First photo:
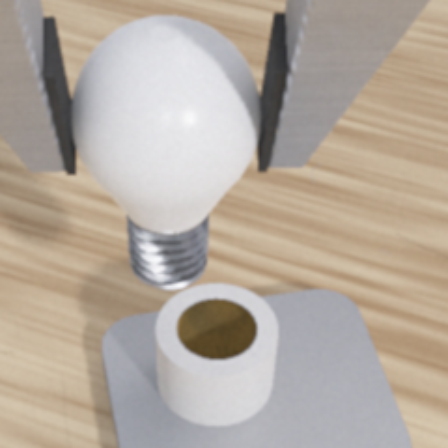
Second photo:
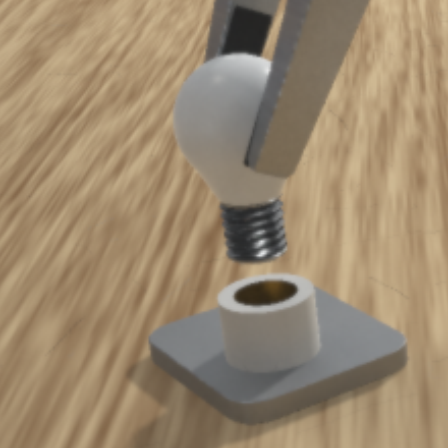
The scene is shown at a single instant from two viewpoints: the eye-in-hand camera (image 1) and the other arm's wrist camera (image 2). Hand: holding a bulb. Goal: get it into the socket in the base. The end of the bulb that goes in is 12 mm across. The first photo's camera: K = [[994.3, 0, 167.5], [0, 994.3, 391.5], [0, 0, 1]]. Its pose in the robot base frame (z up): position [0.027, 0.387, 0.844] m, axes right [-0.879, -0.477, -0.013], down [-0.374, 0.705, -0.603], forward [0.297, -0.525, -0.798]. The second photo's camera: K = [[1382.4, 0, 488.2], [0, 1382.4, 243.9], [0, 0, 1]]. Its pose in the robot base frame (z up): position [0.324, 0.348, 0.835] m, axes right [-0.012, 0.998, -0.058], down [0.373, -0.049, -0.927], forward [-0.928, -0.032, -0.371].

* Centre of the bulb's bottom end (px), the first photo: [168, 263]
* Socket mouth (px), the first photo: [216, 328]
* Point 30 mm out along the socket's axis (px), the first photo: [222, 181]
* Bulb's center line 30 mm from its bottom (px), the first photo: [165, 94]
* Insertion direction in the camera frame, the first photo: [0.01, 0.60, 0.80]
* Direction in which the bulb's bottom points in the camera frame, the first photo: [0.01, 0.60, 0.80]
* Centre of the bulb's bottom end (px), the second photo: [257, 253]
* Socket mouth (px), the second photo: [265, 292]
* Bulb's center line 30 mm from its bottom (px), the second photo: [237, 102]
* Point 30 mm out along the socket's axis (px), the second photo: [247, 150]
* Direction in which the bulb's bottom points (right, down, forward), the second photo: [0.06, 0.93, 0.37]
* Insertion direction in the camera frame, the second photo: [0.06, 0.93, 0.37]
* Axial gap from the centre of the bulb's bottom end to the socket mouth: 11.8 mm
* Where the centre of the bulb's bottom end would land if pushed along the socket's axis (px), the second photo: [264, 308]
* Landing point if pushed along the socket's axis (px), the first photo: [169, 315]

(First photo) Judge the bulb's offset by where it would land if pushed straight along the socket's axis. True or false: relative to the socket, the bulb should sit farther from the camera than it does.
False

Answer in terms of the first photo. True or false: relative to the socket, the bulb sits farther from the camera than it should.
True

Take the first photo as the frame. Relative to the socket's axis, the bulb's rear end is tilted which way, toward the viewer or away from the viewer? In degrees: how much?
0 deg

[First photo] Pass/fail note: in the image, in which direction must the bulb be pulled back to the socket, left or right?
Right

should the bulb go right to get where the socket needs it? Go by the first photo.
yes
